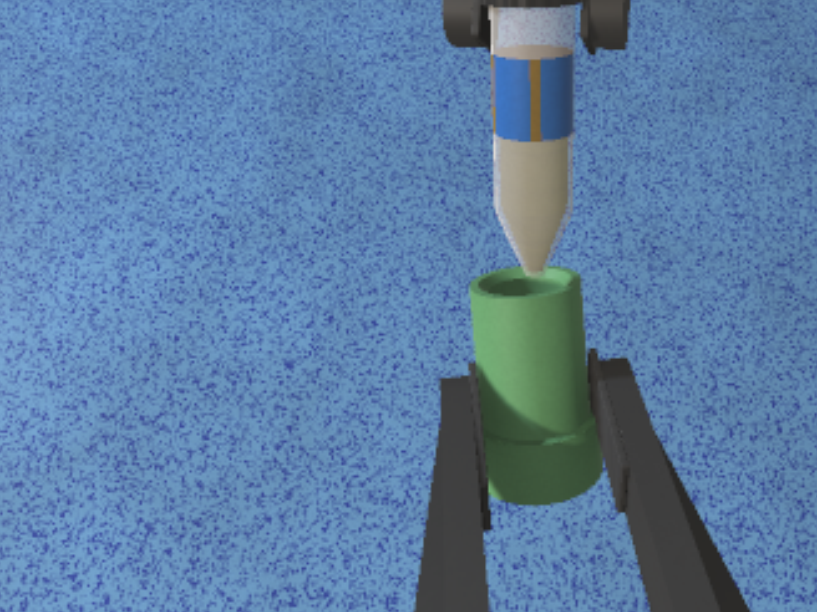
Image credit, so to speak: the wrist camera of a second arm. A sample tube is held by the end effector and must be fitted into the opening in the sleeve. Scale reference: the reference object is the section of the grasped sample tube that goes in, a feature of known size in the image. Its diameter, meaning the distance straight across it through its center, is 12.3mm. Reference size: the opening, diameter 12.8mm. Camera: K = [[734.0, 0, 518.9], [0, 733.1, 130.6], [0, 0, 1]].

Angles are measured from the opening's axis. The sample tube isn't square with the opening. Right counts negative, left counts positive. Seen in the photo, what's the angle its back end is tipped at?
-3°
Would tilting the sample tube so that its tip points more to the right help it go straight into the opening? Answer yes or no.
yes
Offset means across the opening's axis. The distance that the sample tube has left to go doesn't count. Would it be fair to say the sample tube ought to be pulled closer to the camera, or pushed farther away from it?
pushed
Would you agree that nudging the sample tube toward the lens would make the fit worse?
Yes
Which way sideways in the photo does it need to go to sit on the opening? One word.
left
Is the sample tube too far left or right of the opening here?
right
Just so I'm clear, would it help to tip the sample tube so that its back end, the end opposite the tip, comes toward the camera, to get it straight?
No
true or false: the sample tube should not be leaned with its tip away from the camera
true
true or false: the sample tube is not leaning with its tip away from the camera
false
